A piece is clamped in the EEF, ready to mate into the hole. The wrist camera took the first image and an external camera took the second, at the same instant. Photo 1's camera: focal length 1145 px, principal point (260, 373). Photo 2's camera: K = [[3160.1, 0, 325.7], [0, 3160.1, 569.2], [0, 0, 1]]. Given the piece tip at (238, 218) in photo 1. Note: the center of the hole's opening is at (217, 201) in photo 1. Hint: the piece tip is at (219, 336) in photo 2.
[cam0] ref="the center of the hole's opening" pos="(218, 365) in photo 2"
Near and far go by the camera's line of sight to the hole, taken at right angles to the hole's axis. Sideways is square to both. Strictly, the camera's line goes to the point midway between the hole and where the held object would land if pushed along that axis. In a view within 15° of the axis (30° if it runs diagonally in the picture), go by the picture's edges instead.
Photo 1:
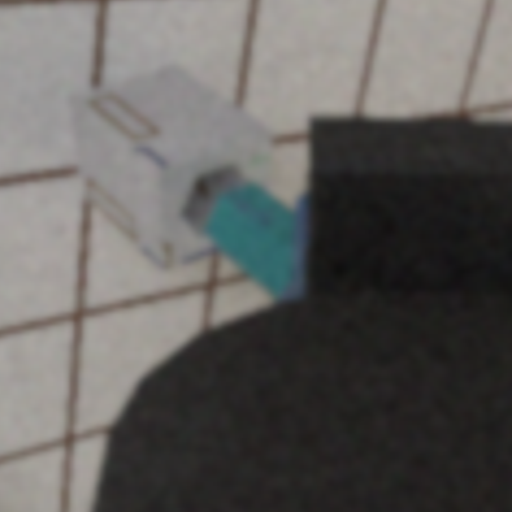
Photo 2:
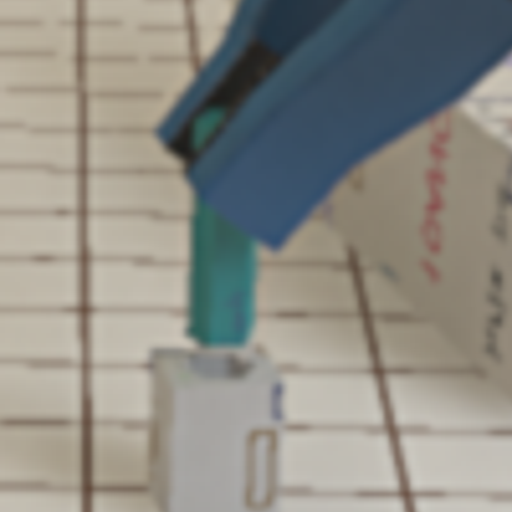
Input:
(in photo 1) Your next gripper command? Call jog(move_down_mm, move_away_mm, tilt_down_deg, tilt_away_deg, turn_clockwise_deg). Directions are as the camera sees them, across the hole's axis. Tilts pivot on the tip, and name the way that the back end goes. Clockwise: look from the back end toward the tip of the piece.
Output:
jog(0.0, 0.0, 0, 0, 0)
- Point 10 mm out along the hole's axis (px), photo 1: (257, 233)
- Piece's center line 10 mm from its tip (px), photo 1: (279, 252)
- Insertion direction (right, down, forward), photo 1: [-0.58, -0.54, 0.62]
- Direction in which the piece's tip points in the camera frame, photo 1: [-0.57, -0.54, 0.62]
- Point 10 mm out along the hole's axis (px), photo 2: (220, 309)
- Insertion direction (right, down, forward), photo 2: [-0.06, 0.90, 0.44]
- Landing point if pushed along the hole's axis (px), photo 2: (218, 365)
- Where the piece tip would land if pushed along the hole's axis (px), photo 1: (217, 201)
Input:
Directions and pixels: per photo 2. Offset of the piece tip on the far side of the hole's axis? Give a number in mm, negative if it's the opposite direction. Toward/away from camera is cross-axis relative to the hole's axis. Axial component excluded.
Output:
0.0
